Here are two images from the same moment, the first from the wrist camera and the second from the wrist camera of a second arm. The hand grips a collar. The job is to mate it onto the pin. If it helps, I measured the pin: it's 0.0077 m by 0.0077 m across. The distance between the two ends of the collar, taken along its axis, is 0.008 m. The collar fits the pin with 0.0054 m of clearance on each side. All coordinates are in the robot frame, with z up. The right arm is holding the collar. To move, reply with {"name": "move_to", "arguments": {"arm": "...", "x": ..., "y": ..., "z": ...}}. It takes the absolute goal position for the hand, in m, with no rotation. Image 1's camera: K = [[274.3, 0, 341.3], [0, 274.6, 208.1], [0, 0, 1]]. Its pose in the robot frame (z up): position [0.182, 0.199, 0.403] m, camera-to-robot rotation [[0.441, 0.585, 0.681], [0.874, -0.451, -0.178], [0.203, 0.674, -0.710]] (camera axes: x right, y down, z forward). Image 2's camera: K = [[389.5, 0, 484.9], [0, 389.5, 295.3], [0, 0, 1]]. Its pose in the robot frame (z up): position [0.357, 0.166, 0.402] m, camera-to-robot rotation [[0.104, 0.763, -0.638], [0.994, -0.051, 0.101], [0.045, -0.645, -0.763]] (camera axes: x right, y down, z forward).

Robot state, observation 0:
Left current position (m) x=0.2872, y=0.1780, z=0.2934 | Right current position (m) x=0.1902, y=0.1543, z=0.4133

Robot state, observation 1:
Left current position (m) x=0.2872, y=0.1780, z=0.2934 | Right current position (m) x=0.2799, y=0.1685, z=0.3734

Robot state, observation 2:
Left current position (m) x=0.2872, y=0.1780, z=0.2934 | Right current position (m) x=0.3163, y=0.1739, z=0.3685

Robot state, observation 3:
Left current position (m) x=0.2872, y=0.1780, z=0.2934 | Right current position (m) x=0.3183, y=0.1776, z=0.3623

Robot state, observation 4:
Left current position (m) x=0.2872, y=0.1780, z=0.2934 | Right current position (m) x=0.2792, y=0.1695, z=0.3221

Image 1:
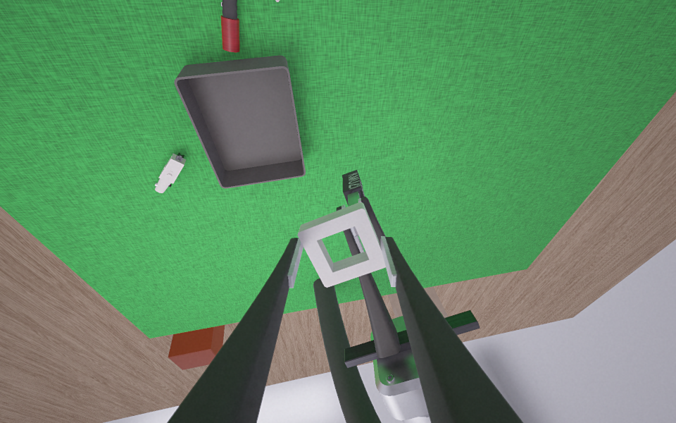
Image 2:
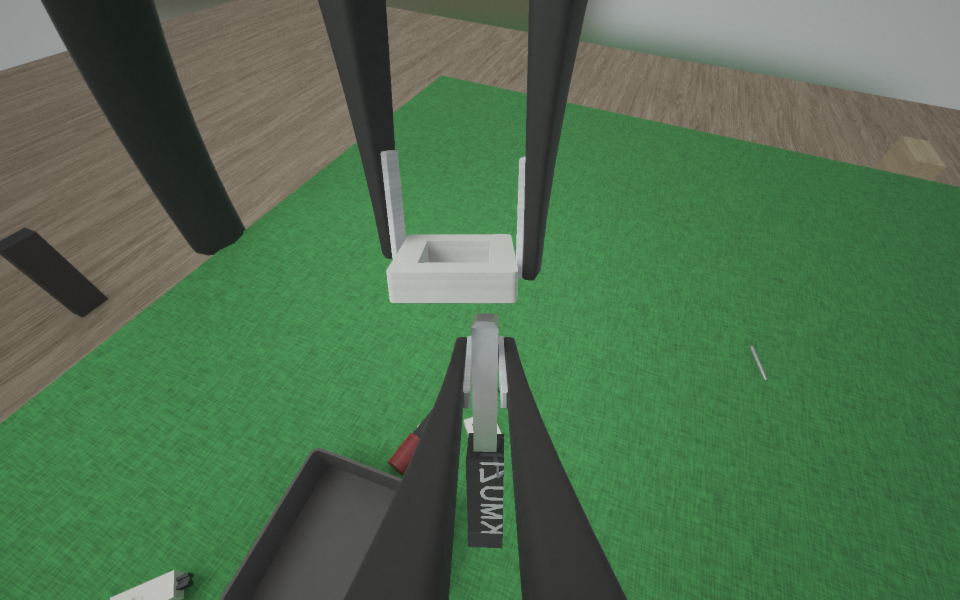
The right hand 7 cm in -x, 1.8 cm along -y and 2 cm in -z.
{"name": "move_to", "arguments": {"arm": "right", "x": 0.2092, "y": 0.1515, "z": 0.3021}}
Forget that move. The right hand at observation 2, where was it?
x=0.3163, y=0.1739, z=0.3685
